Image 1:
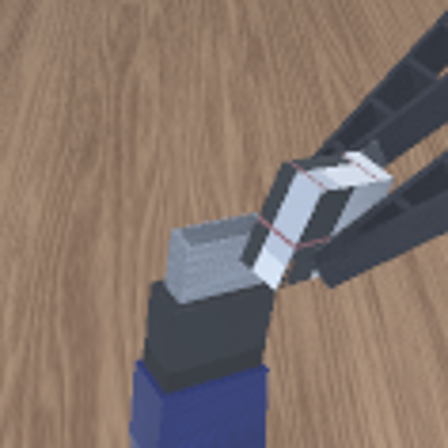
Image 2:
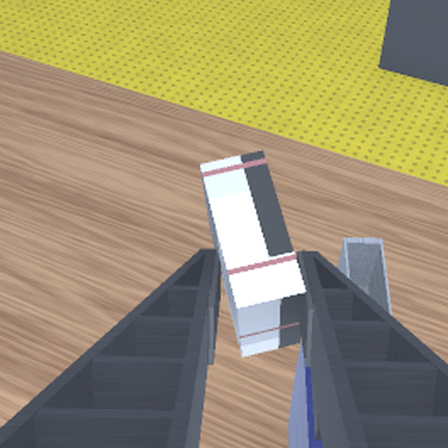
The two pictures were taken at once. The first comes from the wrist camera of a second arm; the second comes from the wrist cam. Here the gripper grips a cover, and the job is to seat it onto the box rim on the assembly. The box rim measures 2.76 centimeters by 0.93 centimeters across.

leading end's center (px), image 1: (295, 264)
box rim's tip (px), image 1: (223, 229)
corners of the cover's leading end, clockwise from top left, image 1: (239, 260), (314, 240), (348, 268), (274, 291)
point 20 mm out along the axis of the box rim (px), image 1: (233, 166)
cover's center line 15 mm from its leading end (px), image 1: (318, 216)
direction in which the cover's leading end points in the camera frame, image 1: [-0.37, 0.74, 0.57]
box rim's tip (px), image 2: (368, 284)
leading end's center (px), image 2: (253, 285)
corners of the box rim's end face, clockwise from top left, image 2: (343, 237), (382, 238), (394, 335), (352, 334)
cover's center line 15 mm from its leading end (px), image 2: (252, 256)
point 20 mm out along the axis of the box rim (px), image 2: (383, 229)
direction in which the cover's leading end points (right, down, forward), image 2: [0.04, 0.40, 0.91]
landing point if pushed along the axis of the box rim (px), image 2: (252, 300)
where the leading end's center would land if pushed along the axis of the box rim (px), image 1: (291, 281)
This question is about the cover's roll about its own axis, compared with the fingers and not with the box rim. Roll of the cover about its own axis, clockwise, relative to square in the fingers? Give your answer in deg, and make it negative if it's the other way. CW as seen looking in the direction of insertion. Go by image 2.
-14.9
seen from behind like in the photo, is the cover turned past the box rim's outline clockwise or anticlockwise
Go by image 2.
anticlockwise
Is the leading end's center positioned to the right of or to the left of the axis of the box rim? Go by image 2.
left
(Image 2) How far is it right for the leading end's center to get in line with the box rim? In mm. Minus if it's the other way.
25.4
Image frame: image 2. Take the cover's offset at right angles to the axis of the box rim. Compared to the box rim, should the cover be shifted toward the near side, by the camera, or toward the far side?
Toward the far side, 10.3 mm.
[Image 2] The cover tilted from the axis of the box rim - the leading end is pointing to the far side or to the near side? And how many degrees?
12.4 deg to the far side
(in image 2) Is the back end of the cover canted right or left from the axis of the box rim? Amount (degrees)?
1.0 deg left
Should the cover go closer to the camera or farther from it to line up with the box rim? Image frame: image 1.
Farther
